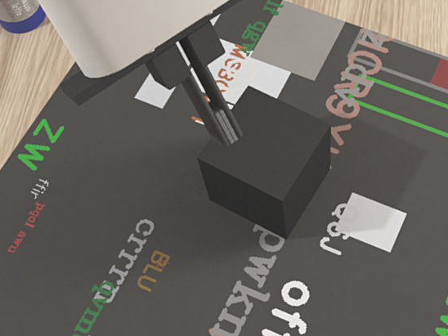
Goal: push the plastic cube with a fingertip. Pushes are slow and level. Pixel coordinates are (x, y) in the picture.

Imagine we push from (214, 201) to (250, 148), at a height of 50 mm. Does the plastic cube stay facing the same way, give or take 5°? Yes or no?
No
